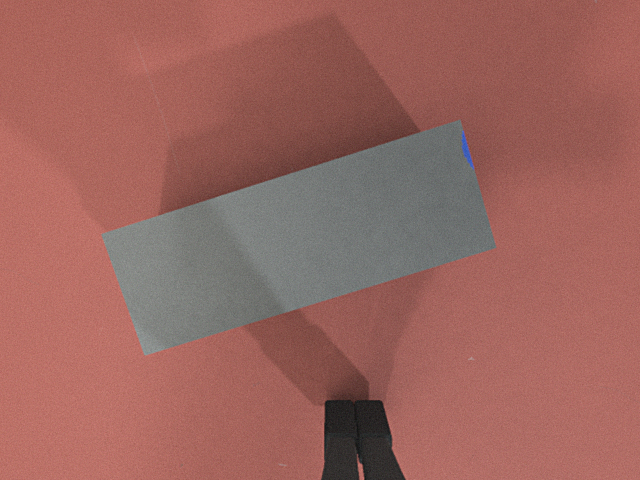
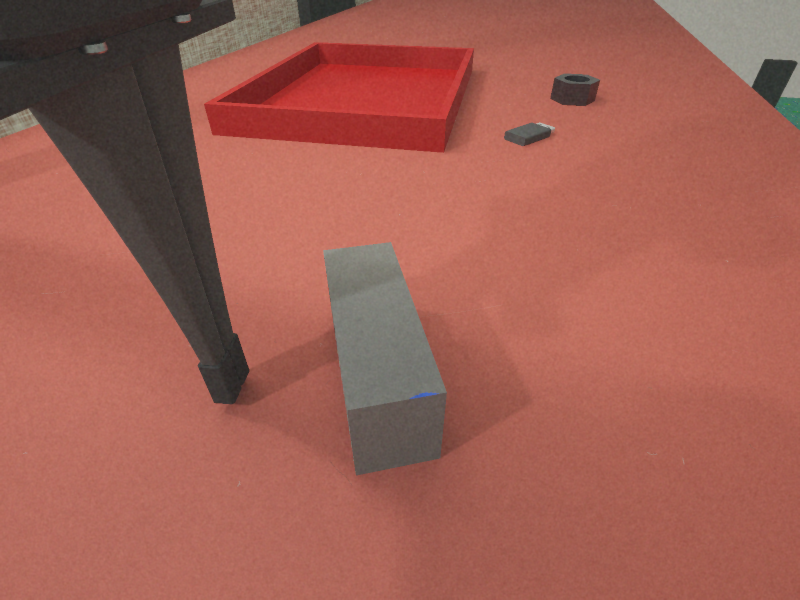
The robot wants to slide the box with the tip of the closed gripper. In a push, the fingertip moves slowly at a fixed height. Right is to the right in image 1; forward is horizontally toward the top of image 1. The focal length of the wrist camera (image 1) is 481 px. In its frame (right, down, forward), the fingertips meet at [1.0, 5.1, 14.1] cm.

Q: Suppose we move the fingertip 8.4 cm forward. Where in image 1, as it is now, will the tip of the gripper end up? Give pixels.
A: [356, 119]

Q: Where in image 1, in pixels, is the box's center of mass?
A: [302, 234]

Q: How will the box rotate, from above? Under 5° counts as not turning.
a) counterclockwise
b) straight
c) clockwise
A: a
